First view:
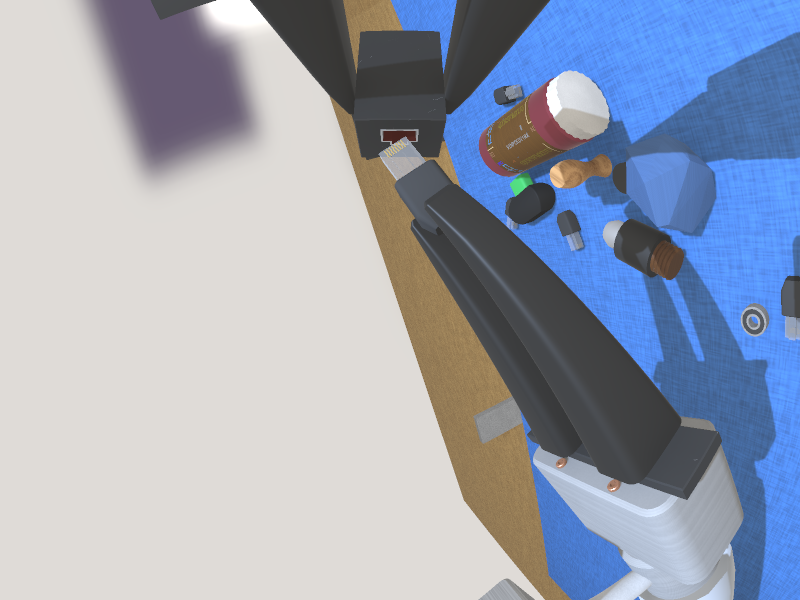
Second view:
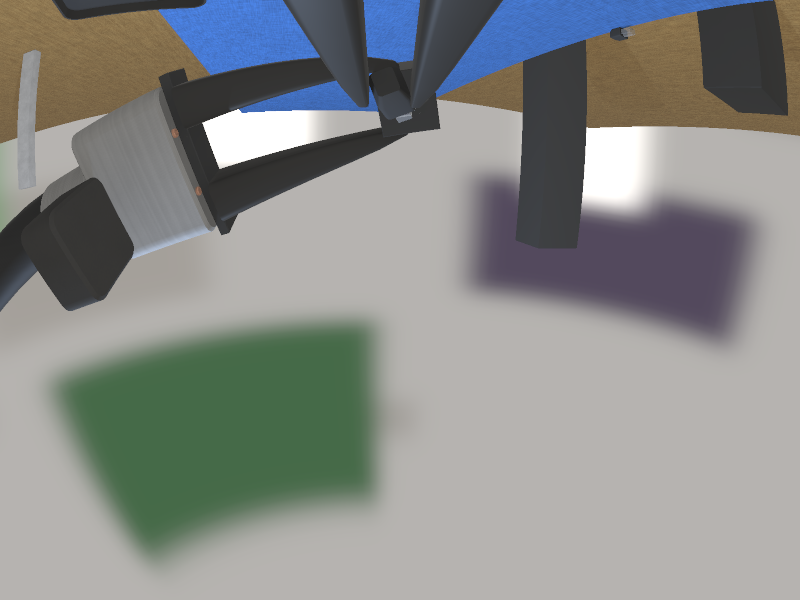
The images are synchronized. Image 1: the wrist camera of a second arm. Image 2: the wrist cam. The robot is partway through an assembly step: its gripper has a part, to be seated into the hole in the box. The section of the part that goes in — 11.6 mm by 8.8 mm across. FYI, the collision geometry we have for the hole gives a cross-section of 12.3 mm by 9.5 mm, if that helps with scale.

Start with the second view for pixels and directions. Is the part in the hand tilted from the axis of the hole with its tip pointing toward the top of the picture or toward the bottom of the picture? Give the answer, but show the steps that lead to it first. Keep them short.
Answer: Tip at [401, 109]
30 mm back along its center line: [388, 87]
If it were straight, that would be at [404, 125]
The difference has a component of 36.3 px toward the top of the picture
At about 2.44 px/mm, that's 36.3 / 2.44 = 14.9 mm
Its back end leans asin(14.9 / 30) = 30° that way, so its tip points toward the bottom of the picture
Answer: down

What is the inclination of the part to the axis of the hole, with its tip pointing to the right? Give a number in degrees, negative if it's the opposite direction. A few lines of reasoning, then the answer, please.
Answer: Tip at [401, 109]
30 mm back along its center line: [388, 87]
If it were straight, that would be at [404, 125]
The difference has a component of 15.4 px to the left
At about 2.6 px/mm, that's 15.4 / 2.6 = 5.9 mm
Its back end leans asin(5.9 / 30) = 11° that way, so its tip points to the right
Answer: 11

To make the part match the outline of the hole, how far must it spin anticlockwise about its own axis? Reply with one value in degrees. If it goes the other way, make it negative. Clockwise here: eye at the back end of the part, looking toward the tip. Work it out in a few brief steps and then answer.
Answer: Across its tip, its midline runs from [392, 113] to [410, 106]
Matched to the hole, that would run from [392, 111] to [411, 108]
So it's rolled about 12° anticlockwise
Answer: -12

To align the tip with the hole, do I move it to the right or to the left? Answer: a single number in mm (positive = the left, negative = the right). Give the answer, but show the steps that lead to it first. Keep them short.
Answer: Tip at [401, 109], hole at [400, 103]
Gap along the axis ≈ 5.9 mm
Pushed straight in, it lands at [401, 107]
Its miss has a component of 0.5 px to the right
Scale that way ≈ 2.12 px/mm
Offset = 0.5 / 2.12 = 0.2 mm
Answer: 0.2

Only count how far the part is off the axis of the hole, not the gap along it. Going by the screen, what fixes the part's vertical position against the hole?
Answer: Bring it higher

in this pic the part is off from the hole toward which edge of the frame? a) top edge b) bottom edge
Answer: b

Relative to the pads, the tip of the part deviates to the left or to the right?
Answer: right
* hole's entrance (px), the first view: [399, 135]
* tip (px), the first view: [393, 149]
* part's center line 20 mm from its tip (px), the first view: [424, 188]
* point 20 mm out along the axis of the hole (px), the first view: [399, 183]
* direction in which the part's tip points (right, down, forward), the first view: [-0.52, -0.83, 0.22]
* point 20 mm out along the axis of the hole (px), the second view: [402, 112]
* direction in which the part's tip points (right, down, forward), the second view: [0.17, -0.19, 0.97]
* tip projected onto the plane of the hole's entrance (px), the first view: [393, 135]
